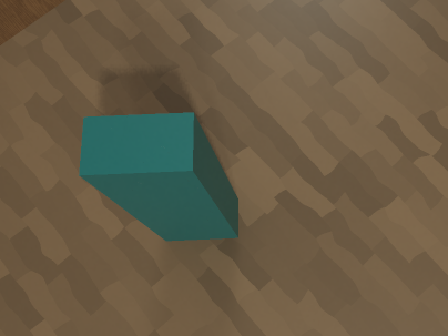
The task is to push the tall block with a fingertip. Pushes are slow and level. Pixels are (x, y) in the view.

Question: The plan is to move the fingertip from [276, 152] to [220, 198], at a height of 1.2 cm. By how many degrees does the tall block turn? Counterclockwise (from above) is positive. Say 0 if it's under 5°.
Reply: -9
